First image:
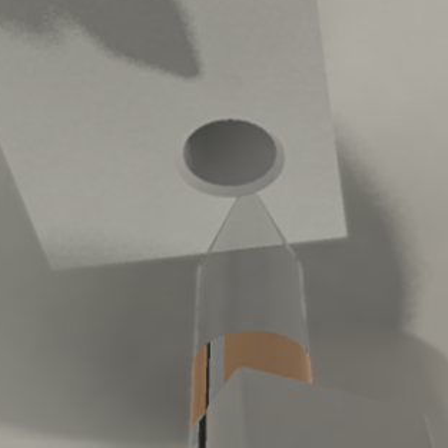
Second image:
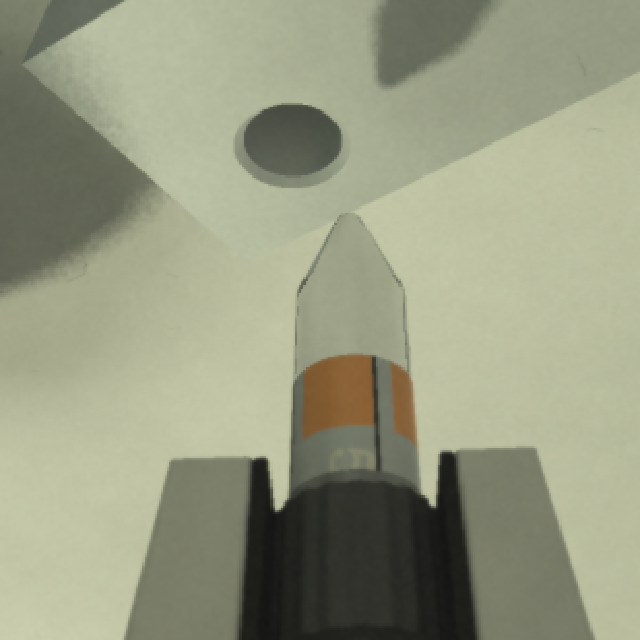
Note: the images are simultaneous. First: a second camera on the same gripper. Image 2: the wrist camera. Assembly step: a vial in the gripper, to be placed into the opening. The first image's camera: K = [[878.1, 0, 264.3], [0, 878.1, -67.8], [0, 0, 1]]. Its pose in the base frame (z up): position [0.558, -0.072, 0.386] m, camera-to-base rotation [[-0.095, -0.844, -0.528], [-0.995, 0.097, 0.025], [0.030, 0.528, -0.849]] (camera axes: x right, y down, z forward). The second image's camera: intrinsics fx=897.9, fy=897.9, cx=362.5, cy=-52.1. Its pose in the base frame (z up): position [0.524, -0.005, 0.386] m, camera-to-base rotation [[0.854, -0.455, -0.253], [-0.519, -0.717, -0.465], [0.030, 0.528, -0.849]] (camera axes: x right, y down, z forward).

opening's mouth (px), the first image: x=229, y=159
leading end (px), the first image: x=248, y=200
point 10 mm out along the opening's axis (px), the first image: x=229, y=229
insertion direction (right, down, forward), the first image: [-0.03, -0.53, 0.85]
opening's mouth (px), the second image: x=292, y=147
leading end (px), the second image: x=349, y=220
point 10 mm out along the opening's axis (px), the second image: x=288, y=217
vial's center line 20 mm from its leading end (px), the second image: x=353, y=413
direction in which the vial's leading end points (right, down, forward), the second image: [-0.03, -0.53, 0.85]
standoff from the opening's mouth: 1.12 cm
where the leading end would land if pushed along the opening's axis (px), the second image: x=347, y=141
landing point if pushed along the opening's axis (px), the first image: x=247, y=122

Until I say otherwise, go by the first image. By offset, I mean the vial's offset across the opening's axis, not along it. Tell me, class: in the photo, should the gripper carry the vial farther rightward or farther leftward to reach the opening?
It should carry it farther leftward.

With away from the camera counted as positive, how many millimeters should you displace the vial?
5.8 mm

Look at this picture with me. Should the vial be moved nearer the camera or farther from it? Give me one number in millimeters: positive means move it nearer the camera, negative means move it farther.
-5.8 mm
